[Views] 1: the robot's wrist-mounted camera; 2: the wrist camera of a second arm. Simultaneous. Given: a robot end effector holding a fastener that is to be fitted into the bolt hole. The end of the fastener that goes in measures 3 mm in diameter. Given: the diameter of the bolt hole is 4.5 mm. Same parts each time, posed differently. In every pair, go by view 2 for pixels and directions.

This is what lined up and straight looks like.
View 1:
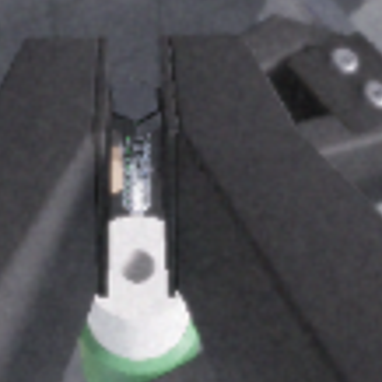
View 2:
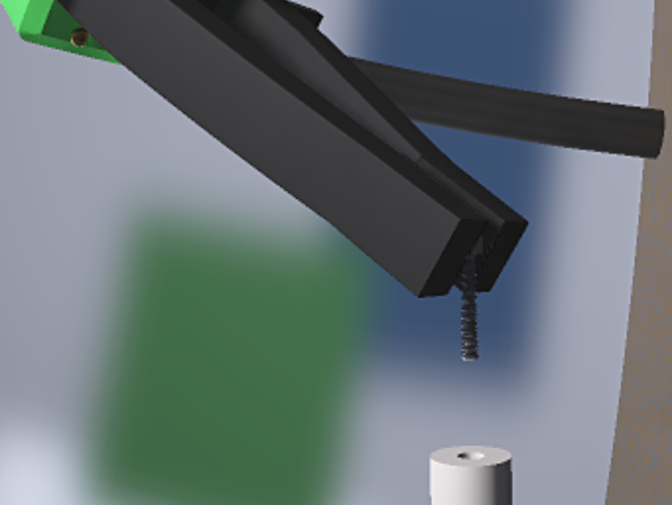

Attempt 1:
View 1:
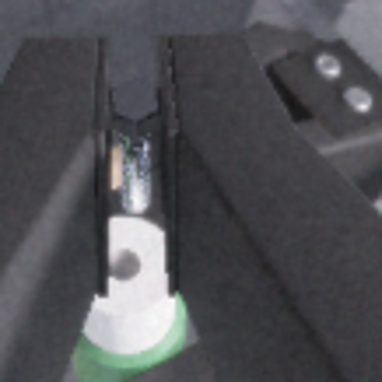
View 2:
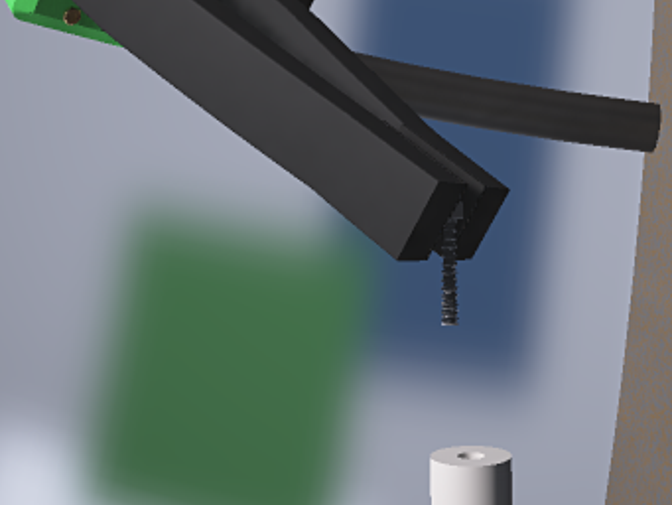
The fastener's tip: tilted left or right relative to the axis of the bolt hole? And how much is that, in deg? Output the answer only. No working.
0°
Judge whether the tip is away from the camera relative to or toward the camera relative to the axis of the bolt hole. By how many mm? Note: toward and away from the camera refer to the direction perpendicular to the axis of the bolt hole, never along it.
0.3 mm away
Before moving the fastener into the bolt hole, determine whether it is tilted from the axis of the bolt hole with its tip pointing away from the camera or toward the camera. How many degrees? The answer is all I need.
0°
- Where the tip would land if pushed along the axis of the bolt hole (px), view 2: (451, 455)
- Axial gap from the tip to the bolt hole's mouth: 22.5 mm

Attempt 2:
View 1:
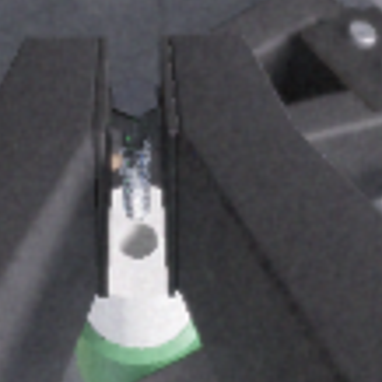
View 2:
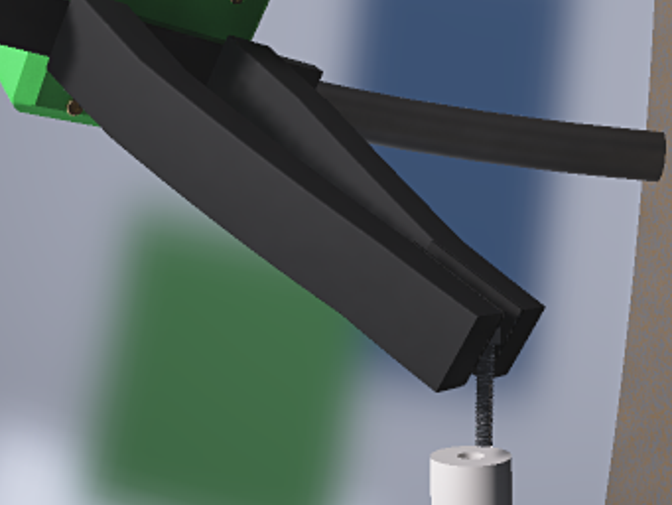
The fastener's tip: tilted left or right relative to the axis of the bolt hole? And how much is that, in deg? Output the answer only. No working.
2° left
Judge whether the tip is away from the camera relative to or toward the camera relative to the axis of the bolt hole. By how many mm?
1.3 mm toward
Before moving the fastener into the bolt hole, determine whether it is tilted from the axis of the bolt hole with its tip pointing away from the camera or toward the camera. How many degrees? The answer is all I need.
1° away
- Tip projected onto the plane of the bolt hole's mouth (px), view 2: (483, 457)
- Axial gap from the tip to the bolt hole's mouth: 2.2 mm
